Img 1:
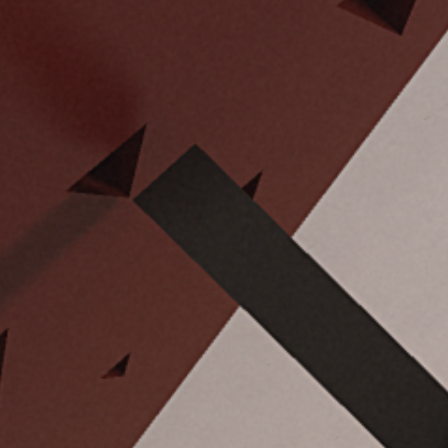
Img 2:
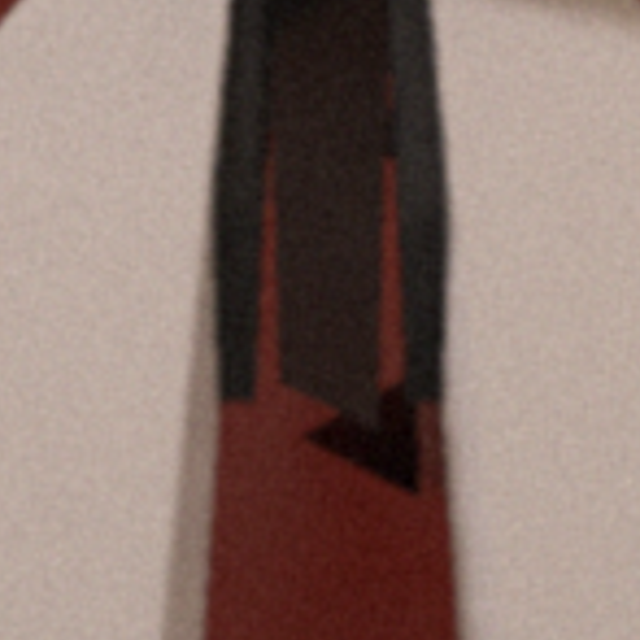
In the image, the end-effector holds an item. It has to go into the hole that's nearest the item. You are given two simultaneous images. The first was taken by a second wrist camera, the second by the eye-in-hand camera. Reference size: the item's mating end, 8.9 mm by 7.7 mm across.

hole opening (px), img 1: (114, 171)
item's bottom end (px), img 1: (166, 180)
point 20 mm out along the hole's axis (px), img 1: (243, 300)
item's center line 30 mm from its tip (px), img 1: (370, 380)
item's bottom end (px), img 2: (344, 382)
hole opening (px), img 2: (378, 434)
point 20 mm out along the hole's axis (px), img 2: (369, 315)
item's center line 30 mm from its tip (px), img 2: (346, 127)
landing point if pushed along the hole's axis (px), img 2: (346, 405)
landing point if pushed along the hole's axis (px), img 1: (141, 154)
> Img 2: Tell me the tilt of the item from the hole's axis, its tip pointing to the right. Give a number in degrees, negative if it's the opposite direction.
-4
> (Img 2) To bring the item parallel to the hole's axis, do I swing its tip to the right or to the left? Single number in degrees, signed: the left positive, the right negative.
-4
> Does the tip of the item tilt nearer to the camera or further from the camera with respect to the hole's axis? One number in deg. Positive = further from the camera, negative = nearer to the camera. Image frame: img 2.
-8
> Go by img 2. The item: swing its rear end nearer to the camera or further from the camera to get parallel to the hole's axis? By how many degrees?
nearer, 8°
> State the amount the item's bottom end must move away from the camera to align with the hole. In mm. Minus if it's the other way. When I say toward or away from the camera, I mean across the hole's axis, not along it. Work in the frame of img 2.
-2.7
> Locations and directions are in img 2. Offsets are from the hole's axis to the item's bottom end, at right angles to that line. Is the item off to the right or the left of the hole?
It's off to the left.
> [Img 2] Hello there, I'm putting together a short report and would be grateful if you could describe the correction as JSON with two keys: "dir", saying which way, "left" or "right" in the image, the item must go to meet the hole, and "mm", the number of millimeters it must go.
{"dir": "right", "mm": 2.3}
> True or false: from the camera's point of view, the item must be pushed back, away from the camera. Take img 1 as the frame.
False
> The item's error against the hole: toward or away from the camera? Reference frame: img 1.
Away
